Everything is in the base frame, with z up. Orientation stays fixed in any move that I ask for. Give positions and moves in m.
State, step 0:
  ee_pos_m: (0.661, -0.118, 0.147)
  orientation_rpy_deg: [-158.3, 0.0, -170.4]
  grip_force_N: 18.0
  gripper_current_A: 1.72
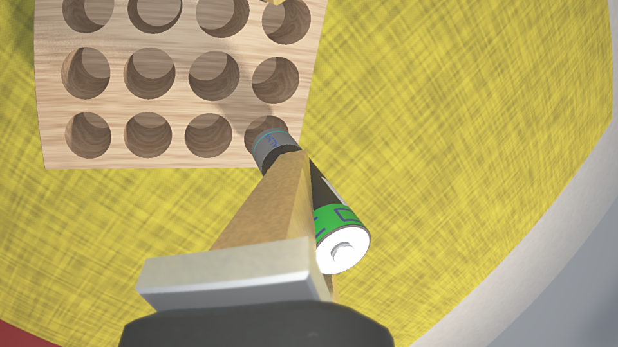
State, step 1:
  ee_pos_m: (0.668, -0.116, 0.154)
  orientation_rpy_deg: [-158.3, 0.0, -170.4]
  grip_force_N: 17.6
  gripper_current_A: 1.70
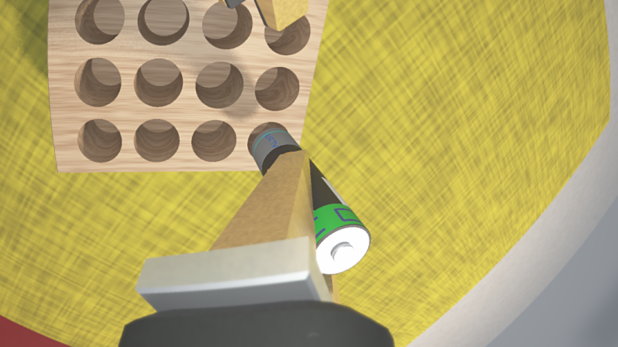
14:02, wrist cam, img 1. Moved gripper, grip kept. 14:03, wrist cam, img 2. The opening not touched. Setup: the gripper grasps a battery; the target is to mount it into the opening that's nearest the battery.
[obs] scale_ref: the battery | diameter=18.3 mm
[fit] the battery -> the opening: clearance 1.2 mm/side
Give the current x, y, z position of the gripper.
(0.668, -0.116, 0.154)
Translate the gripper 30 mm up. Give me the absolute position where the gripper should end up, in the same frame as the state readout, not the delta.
(0.668, -0.116, 0.184)
